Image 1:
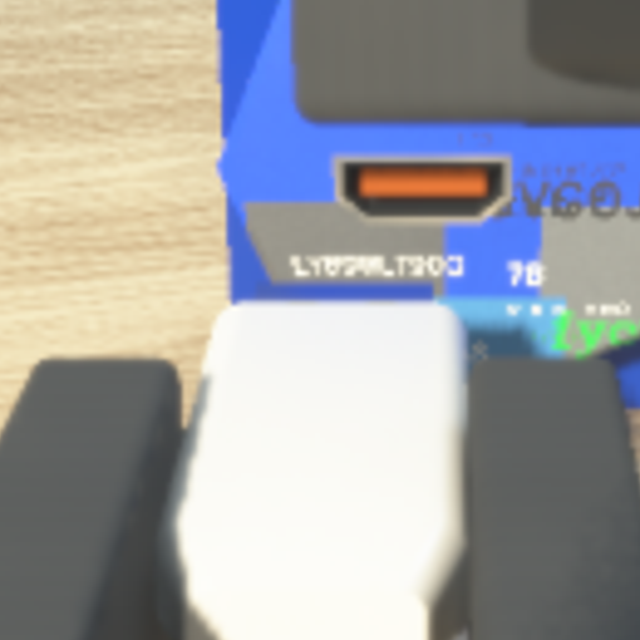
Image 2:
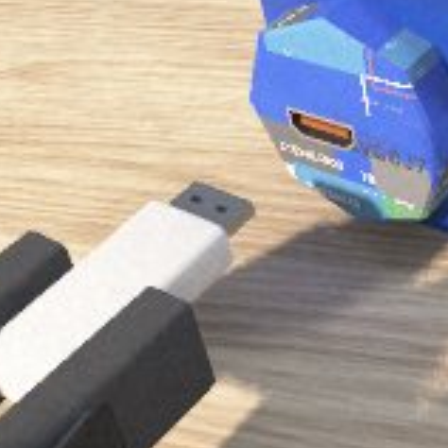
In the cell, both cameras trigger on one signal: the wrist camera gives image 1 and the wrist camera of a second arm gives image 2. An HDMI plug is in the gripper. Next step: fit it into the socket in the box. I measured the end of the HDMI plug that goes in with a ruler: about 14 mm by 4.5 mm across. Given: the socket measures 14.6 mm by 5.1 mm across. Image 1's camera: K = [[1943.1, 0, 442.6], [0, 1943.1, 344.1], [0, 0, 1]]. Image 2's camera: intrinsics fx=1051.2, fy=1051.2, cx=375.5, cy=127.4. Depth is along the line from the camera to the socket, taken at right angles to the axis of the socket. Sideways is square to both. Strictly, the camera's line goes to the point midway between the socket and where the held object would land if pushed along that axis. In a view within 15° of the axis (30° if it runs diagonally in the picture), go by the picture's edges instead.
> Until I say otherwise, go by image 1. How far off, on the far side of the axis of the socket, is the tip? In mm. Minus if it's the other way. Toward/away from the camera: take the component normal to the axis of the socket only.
+3.6
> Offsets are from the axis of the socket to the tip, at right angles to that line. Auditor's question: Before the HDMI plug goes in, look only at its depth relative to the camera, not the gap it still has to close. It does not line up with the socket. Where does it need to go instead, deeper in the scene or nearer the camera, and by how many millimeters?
Nearer the camera, 3.6 mm
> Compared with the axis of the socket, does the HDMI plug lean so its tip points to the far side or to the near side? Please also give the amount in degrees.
Near side, 1.0°
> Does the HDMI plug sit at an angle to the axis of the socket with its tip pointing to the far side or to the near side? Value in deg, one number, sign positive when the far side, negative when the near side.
-1.0
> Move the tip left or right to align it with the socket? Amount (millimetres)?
Right, 5.7 mm
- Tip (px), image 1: x=345, y=308
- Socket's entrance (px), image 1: x=422, y=189
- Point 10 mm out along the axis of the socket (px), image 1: x=421, y=225
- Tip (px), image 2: x=227, y=199
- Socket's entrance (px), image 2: x=321, y=130
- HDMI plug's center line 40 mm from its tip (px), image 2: x=59, y=351
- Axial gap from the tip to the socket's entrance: 21.2 mm
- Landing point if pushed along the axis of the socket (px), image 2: x=300, y=135
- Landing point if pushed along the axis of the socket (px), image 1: x=356, y=222
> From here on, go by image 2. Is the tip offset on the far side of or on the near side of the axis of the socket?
Far side
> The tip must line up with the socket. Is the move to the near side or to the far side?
Near side
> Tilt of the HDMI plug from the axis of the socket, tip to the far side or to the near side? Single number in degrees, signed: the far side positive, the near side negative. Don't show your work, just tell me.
-0.7
